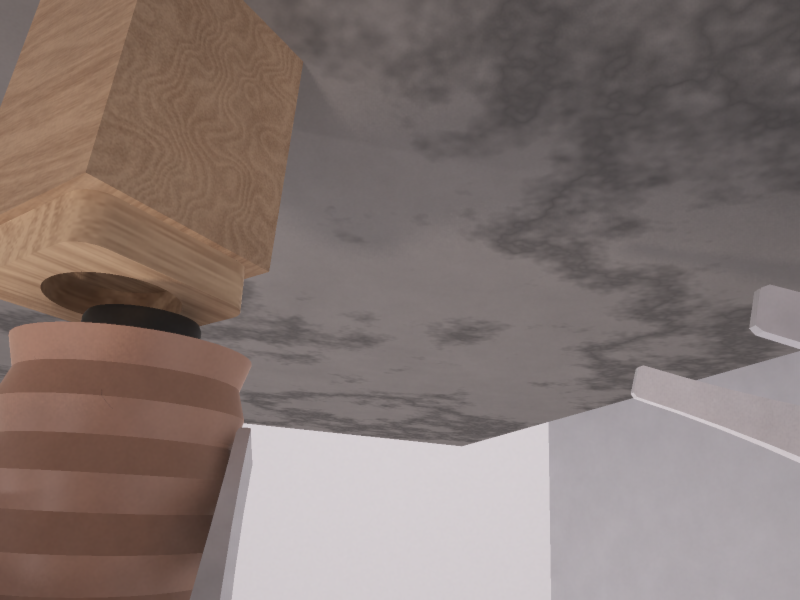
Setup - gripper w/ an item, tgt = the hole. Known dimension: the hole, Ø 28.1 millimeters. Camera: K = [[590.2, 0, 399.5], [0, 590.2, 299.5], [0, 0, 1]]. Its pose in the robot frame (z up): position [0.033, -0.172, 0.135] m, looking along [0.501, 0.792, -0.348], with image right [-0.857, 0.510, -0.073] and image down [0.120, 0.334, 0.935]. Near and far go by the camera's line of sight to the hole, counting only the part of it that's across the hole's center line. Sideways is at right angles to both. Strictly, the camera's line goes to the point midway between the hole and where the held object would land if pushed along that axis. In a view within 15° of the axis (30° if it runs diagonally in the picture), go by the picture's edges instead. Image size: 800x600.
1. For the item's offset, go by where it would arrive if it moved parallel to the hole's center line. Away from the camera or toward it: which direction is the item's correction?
Toward the camera.

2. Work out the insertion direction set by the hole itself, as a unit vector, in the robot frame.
[0.09, 0.00, -1.00]

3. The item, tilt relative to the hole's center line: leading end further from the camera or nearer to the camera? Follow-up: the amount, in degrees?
5° nearer

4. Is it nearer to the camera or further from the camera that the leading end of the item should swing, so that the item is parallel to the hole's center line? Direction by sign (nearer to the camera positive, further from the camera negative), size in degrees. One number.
-5

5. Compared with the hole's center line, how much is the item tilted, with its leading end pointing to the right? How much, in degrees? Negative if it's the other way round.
1

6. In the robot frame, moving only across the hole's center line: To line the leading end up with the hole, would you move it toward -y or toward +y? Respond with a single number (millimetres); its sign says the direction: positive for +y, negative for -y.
-7

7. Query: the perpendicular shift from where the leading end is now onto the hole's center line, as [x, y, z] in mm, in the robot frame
[1.6, -7.0, 0.1]

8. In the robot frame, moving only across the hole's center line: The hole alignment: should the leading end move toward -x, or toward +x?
+x

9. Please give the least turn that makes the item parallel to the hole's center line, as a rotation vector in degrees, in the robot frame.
[2, -4, 0]
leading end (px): (144, 320)
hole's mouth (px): (114, 299)
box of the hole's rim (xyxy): [41, 272, 182, 322]
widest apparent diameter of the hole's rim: 144 px
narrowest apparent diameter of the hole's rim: 46 px
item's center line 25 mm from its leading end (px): (122, 434)
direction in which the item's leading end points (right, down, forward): [0.05, -0.95, 0.32]
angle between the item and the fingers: 43°
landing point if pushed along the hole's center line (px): (146, 308)
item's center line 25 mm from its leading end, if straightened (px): (124, 433)
